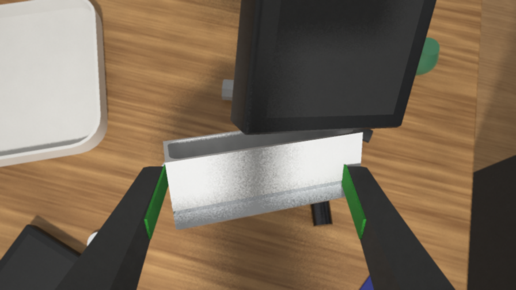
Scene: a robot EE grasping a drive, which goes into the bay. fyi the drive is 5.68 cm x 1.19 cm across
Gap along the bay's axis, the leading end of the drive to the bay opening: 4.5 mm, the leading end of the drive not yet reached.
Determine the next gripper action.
Tilt the drive's back end 9° left, pivoting on its leading end. Turn it 8° clockwise, as seen from its back end. Shift the drive 18.6 mm left and 2.6 mm away from the camera. Then slide it straight in.
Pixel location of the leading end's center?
(320, 125)
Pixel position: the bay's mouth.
(262, 136)
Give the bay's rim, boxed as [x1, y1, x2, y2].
[167, 118, 357, 160]
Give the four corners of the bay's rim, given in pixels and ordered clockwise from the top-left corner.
(167, 142), (335, 118), (357, 131), (169, 160)
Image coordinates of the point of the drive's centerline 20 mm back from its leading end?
(333, 60)
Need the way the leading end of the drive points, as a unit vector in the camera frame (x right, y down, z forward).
[-0.11, 0.92, 0.38]
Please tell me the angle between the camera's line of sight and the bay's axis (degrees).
69
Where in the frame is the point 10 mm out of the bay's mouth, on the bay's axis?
(260, 107)
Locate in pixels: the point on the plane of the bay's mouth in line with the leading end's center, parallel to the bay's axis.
(320, 138)
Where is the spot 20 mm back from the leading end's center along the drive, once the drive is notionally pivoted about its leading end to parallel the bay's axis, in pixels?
(321, 59)
